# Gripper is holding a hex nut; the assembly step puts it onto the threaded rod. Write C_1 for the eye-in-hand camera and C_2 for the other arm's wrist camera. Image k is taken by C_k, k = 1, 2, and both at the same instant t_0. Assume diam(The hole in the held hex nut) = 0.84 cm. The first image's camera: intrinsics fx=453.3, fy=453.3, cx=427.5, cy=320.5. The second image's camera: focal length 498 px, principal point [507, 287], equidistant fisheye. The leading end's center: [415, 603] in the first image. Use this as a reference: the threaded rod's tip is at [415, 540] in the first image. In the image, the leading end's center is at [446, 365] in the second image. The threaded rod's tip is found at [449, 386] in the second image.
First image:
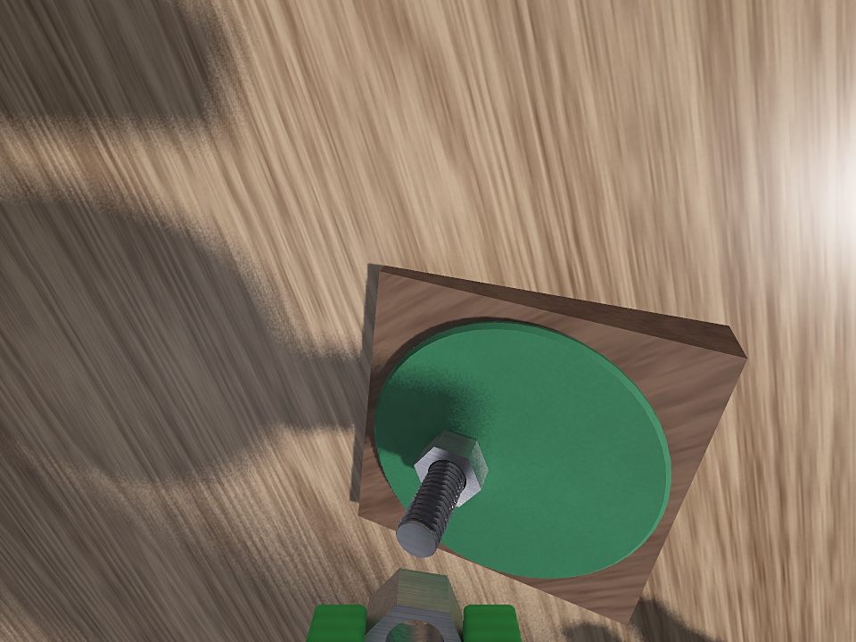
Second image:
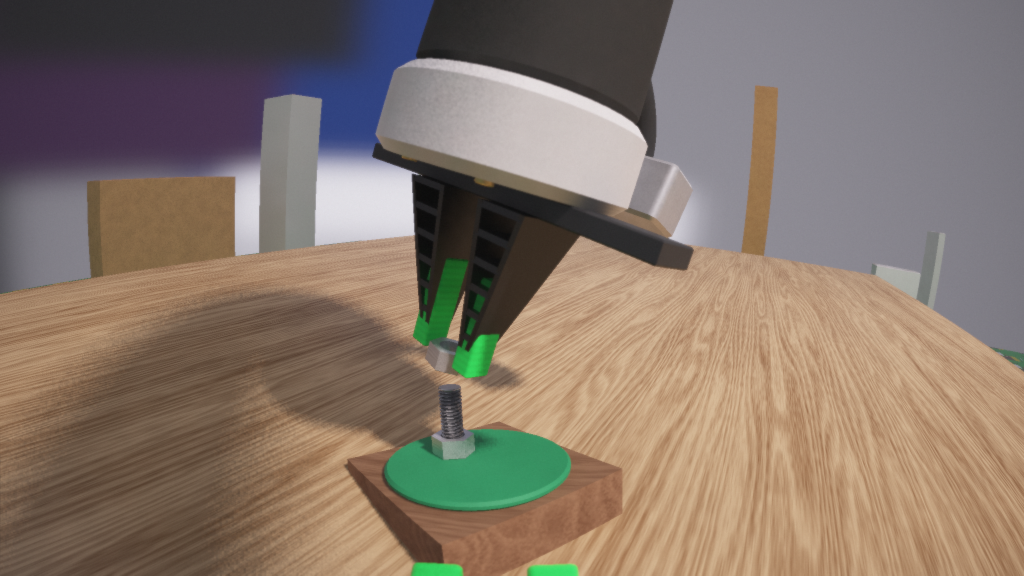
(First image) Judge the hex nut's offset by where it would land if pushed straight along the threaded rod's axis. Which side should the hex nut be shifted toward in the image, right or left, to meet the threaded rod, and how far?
Left, 4.3 mm
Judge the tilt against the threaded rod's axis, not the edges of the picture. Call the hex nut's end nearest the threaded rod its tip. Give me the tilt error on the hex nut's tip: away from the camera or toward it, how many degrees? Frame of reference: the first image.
Away from the camera, 13°
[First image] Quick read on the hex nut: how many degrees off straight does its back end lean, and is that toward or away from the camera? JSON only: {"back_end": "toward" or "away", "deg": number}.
{"back_end": "toward", "deg": 13}
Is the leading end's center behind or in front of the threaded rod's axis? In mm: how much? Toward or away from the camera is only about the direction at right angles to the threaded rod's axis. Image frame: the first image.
Behind, 2.0 mm
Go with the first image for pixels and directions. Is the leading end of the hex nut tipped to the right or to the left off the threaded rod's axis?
Left
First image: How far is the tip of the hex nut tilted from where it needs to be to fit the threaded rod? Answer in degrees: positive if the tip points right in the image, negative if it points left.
-17°
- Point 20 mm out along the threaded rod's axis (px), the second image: [446, 328]
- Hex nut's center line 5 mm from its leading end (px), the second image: [450, 351]
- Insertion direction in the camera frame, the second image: [0.03, 1.00, 0.07]
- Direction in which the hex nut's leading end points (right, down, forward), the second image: [-0.29, 0.93, 0.23]
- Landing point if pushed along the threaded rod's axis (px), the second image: [448, 390]
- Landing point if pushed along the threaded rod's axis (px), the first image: [434, 560]
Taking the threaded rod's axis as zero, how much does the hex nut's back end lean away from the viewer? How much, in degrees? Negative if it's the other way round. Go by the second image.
-12
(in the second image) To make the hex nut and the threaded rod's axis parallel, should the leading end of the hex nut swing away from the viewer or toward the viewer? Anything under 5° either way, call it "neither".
Toward
